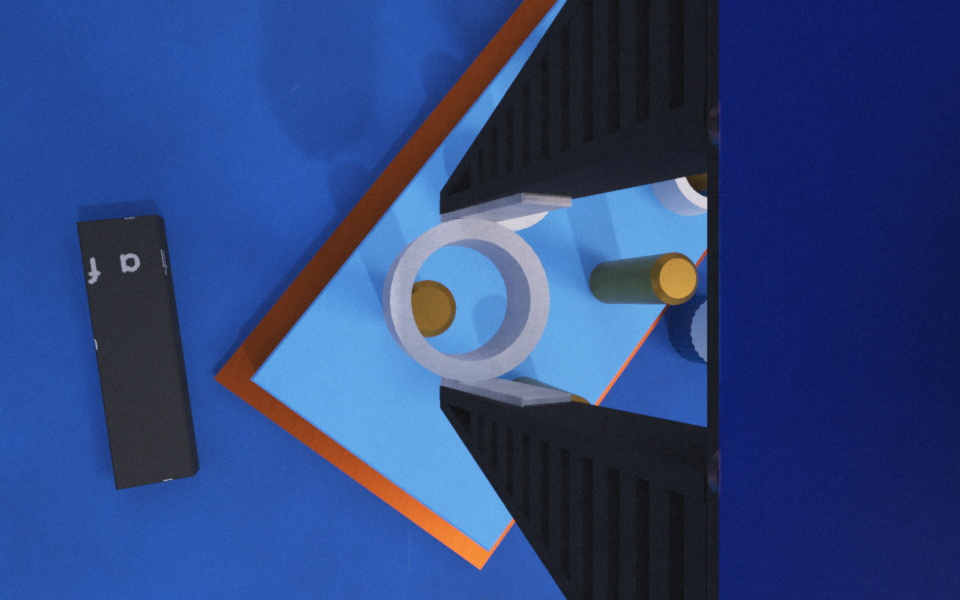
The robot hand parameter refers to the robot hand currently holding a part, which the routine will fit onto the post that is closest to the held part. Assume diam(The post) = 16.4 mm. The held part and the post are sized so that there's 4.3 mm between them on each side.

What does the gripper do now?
It's lined up and straight, so guide it straight on.
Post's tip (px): (429, 308)
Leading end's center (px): (454, 299)
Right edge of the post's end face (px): (450, 308)
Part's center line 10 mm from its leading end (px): (463, 299)
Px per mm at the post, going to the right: 3.5
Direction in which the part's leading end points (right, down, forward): [-0.23, 0.00, 0.97]
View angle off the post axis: 9°
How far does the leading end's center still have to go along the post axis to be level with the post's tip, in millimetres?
Unclear when looking along the axis: about 19 to 39 mm. A look from the side would help.
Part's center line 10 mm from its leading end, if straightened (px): (463, 299)
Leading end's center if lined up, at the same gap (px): (453, 310)
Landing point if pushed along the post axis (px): (430, 299)
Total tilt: 0°
